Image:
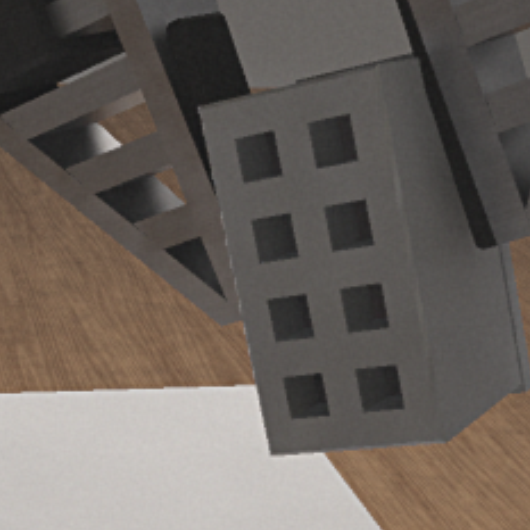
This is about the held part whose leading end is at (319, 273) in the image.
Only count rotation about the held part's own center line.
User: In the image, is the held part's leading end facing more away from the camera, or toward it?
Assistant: toward
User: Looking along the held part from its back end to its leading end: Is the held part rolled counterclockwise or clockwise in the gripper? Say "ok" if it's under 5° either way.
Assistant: counterclockwise
